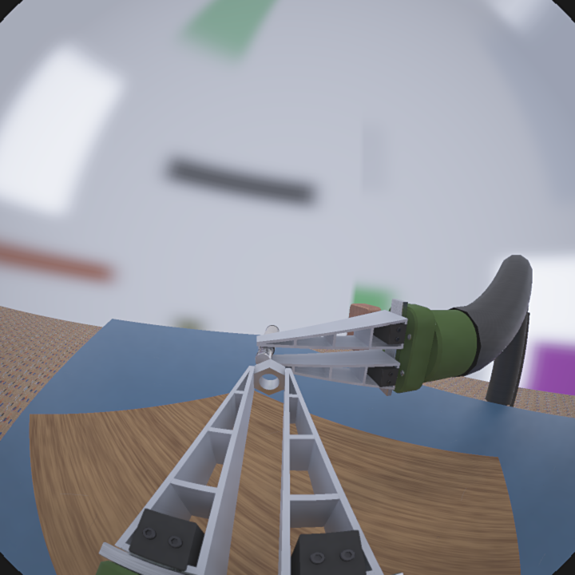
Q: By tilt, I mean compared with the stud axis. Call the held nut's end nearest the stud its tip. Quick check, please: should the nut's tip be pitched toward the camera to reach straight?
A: No

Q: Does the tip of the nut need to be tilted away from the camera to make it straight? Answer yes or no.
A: yes

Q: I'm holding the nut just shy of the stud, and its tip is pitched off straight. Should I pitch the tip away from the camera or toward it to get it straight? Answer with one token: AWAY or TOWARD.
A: AWAY

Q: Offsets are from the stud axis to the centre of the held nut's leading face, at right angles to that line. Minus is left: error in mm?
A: 7 mm

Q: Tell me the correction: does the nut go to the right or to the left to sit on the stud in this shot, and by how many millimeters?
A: To the left, 7 millimeters

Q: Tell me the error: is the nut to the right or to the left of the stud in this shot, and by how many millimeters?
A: To the right, 7 millimeters
